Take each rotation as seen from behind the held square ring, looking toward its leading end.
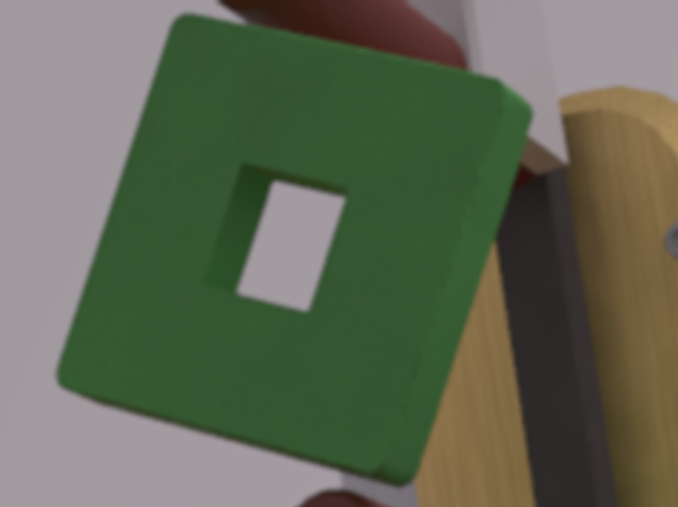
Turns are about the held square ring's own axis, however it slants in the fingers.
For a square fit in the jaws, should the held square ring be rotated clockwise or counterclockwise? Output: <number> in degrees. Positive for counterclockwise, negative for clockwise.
-29
